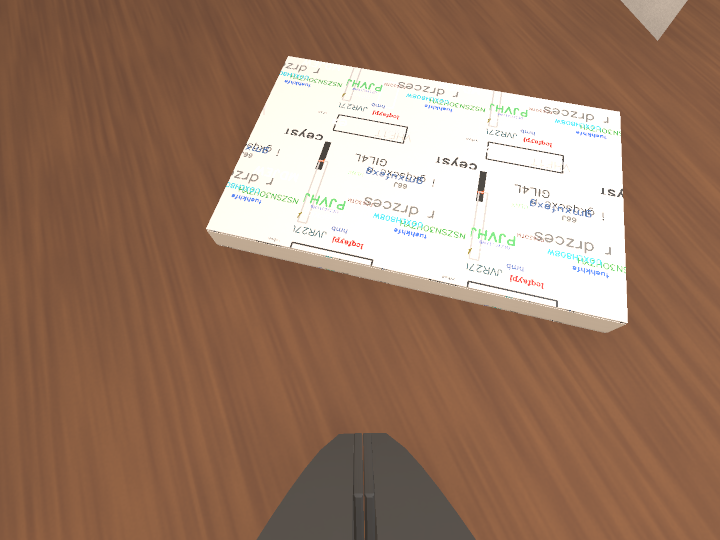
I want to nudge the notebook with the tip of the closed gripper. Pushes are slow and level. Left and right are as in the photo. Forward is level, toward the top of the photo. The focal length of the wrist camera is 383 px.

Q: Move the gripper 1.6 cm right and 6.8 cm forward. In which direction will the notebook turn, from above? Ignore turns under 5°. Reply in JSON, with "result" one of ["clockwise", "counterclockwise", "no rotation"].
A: {"result": "no rotation"}

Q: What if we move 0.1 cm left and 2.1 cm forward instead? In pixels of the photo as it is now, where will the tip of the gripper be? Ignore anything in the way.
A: (360, 377)
